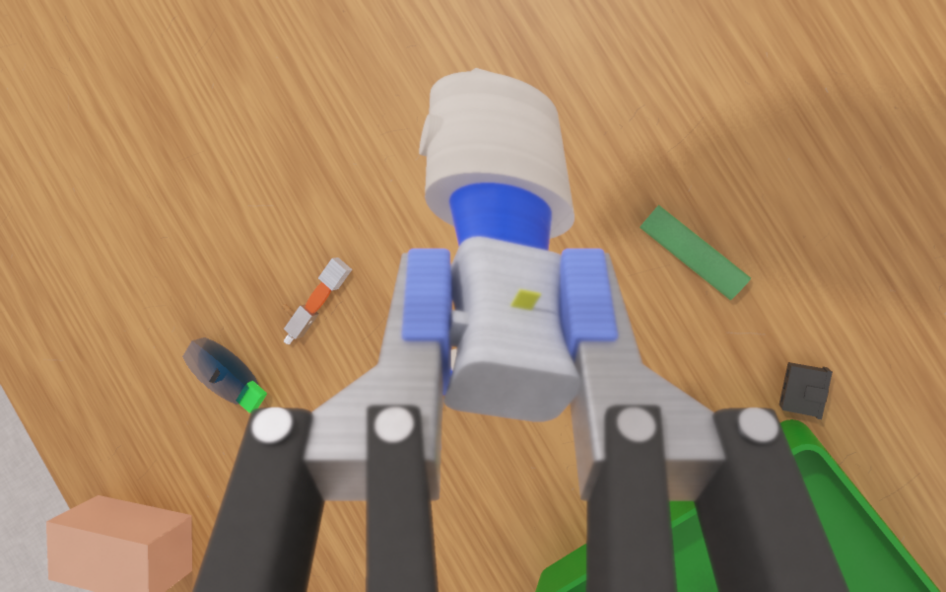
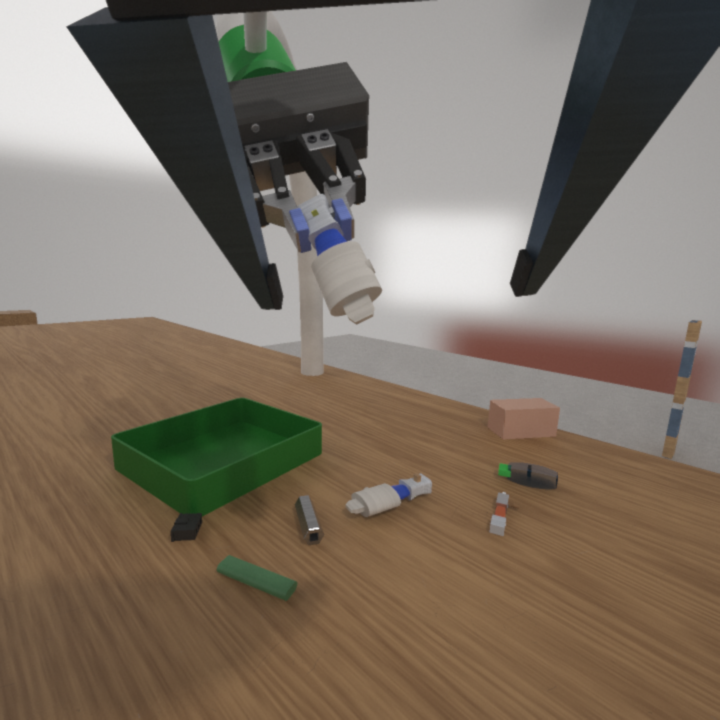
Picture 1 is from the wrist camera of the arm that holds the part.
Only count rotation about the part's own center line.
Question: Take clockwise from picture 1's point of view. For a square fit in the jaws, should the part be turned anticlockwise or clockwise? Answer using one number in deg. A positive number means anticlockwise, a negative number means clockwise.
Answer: +18
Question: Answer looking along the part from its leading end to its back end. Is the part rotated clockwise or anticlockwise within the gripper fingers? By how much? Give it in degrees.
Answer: Anticlockwise, 18°
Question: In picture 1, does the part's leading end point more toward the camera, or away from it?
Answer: Away
